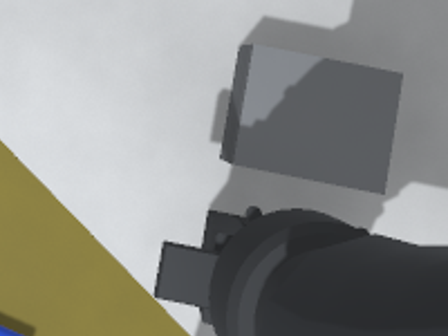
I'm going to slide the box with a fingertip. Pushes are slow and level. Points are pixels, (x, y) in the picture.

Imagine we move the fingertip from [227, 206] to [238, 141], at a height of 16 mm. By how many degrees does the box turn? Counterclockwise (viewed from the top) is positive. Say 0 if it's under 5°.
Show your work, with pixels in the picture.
In the picture, it goes mostly up.
The center of mass is at [308, 117].
The push's line passes left of the center of mass.
Pushing up, left of the center of mass, turns it clockwise.
Answer: -21
